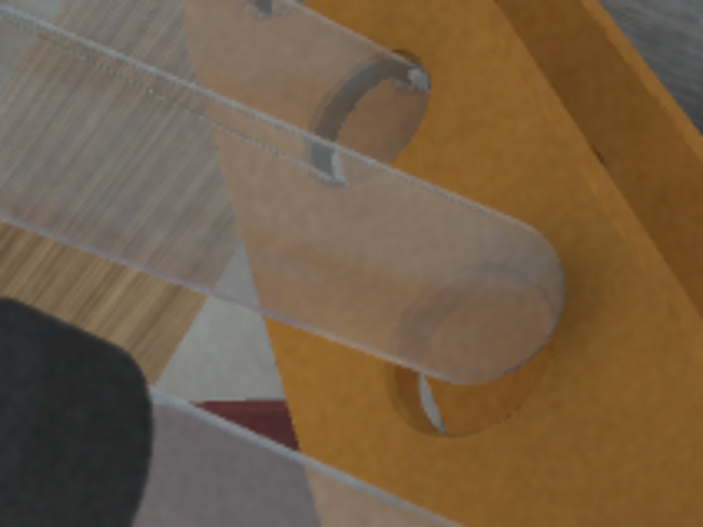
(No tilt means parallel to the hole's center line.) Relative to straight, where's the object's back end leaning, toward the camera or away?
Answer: It's leaning toward the camera.
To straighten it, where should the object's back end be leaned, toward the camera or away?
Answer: It should be leaned away from the camera.
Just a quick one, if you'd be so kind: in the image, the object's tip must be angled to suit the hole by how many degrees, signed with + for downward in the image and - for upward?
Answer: +3.7°
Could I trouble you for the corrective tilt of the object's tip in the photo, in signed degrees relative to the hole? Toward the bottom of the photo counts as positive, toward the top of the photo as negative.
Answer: +3.7°
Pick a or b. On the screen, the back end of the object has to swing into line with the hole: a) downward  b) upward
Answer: b
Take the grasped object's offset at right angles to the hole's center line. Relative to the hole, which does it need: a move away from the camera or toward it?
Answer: away
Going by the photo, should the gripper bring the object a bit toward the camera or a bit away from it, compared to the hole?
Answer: A bit away from the camera, 2.1 mm.
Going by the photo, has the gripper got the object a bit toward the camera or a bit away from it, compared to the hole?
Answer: A bit toward the camera, 2.1 mm.
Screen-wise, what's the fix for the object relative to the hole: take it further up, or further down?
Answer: Take it further down on the screen.
